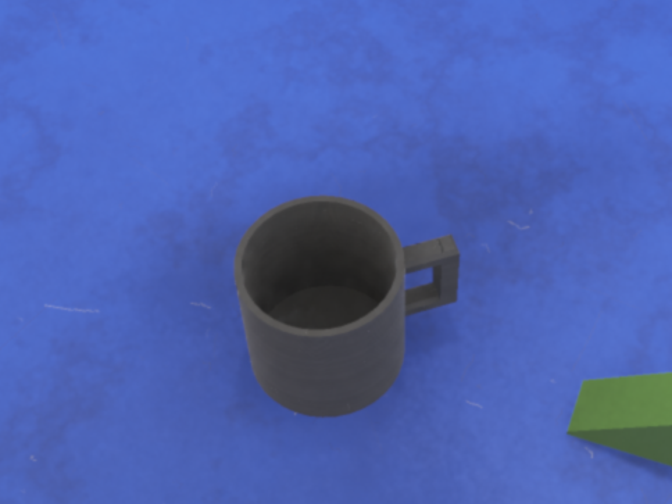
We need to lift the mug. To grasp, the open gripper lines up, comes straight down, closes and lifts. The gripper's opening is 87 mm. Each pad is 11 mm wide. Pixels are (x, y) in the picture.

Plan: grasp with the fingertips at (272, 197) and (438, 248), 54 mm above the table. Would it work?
No.
